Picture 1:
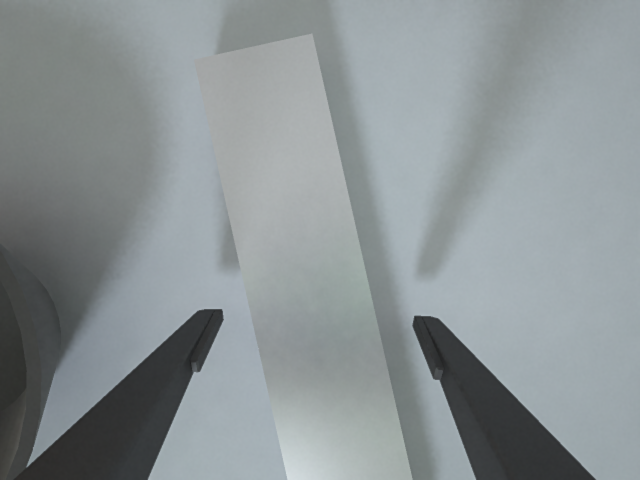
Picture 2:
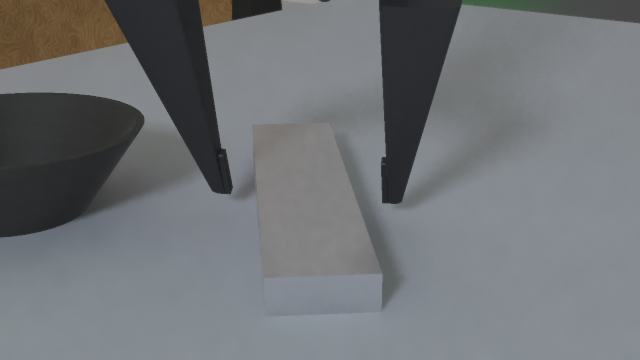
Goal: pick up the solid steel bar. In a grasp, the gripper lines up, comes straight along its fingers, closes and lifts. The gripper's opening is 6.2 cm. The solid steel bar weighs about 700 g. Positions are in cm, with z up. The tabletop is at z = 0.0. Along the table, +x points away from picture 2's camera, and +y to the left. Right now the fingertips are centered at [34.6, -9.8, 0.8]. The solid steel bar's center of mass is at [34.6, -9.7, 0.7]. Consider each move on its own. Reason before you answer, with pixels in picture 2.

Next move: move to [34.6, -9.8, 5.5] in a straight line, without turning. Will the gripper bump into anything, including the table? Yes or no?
Path of the gripper's tip: [306, 195] to [305, 83]
Height above the table: 0.8 cm to 5.5 cm
Nothing is in the way.
Answer: No

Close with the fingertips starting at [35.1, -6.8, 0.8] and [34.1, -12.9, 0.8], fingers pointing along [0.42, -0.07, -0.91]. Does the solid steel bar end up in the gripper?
Open fingertips: [232, 191] and [382, 200]
Their height above the table: 0.8 cm
Way in: clear.
The fingers overlap it by 0.7 cm from their tips.
Width at the pads: 4.0 cm
Once gripped, the pads press on it about 15° from head-on.
Weight: about 700 g
Center of mass: [303, 199]
The pads can hold that.
Answer: Yes

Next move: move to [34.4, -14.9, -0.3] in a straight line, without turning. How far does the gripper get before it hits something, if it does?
Path of the gripper's tip: [306, 195] to [430, 223]
Height above the table: 0.8 cm to -0.3 cm
After 1.0 cm, a finger hits the solid steel bar at [257, 192].
Answer: About 1.0 cm
